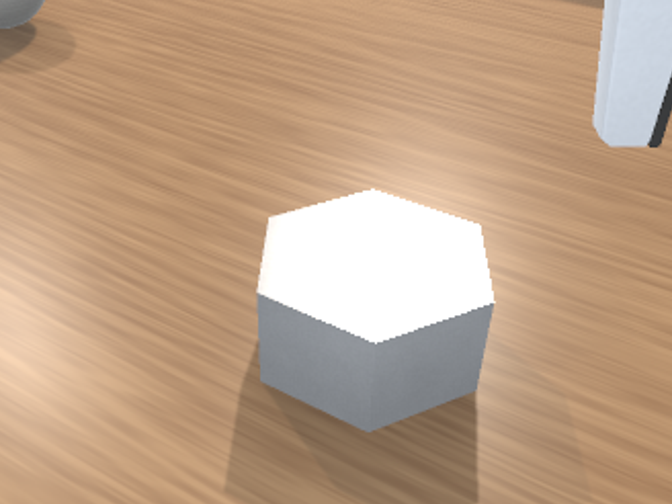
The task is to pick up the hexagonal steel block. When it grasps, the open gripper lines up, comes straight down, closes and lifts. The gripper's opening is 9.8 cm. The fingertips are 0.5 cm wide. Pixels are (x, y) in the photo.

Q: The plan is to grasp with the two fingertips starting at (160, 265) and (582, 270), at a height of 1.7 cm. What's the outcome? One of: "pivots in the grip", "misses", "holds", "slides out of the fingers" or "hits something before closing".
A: holds
